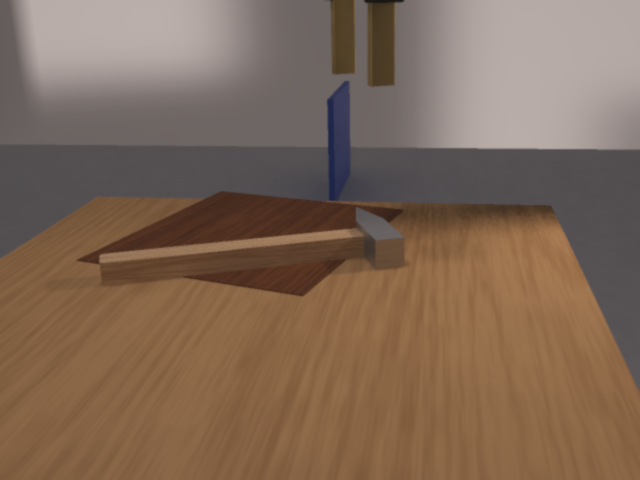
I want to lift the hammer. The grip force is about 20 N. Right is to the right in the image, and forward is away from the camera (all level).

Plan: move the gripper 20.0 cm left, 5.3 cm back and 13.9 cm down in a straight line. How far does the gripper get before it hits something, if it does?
All the way
